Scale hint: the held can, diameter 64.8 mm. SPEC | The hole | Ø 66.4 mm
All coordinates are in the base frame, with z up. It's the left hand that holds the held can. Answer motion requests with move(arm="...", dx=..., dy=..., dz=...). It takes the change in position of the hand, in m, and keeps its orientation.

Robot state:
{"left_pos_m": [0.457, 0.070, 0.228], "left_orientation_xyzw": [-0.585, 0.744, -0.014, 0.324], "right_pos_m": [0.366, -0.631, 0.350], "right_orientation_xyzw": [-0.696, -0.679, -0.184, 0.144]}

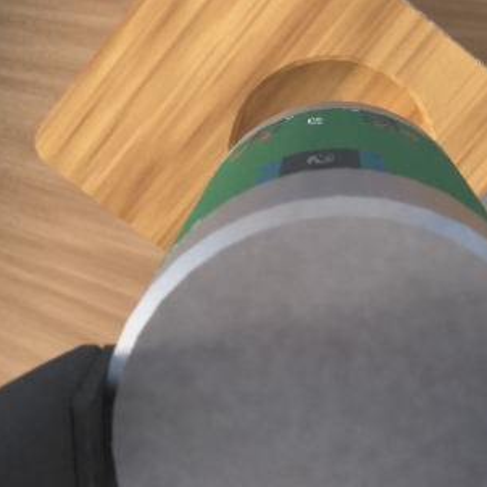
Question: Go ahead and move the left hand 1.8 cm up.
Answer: move(arm="left", dx=0.000, dy=0.000, dz=0.018)
